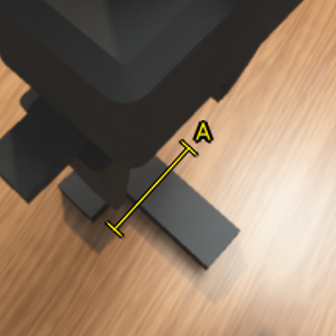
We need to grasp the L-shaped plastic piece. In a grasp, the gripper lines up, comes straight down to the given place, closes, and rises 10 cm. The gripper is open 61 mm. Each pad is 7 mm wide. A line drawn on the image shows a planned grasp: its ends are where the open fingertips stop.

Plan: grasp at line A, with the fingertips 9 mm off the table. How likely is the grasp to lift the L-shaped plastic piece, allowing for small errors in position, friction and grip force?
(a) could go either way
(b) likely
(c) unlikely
b
